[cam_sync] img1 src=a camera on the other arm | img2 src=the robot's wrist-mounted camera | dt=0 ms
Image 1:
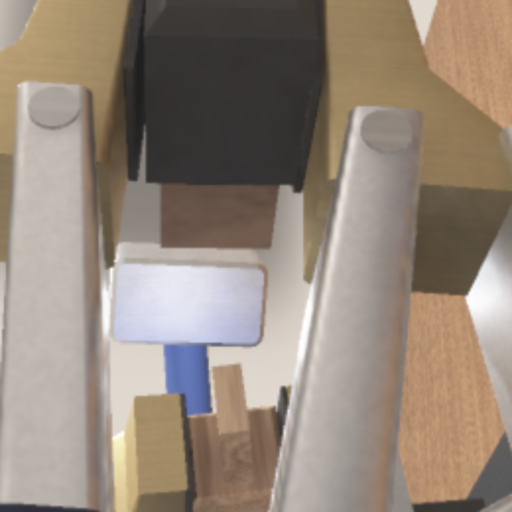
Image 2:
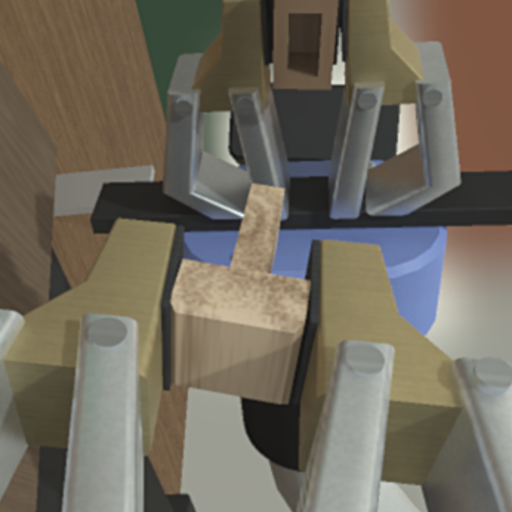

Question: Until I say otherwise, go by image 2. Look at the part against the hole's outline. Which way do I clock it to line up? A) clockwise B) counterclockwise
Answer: B
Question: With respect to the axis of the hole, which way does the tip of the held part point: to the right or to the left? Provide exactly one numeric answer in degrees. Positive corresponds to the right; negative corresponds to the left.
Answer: 5
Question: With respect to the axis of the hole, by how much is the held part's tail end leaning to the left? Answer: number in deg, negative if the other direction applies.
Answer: 5
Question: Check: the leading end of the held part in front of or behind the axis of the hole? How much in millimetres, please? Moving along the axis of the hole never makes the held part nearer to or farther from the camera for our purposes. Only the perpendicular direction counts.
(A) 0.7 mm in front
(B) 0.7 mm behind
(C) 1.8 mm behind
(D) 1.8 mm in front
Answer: D
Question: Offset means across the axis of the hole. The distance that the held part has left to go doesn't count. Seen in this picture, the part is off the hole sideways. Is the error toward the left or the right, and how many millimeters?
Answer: Toward the left, 5.2 mm
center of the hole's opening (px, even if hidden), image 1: (214, 181)
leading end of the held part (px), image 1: (230, 397)
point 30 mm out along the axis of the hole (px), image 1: (206, 312)
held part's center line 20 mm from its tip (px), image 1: (234, 450)
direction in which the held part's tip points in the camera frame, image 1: [-0.05, -0.68, -0.73]
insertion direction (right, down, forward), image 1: [0.04, -0.68, -0.73]
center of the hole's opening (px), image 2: (303, 46)
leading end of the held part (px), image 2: (264, 216)
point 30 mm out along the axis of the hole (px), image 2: (300, 124)
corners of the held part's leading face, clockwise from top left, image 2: (252, 183), (284, 188), (276, 248), (245, 243)
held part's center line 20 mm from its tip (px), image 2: (243, 305)
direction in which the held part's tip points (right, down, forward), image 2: [0.18, -0.74, 0.64]
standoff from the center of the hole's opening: 59.7 mm
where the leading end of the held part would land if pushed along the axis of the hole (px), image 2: (280, 36)
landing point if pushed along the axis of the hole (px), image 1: (254, 170)
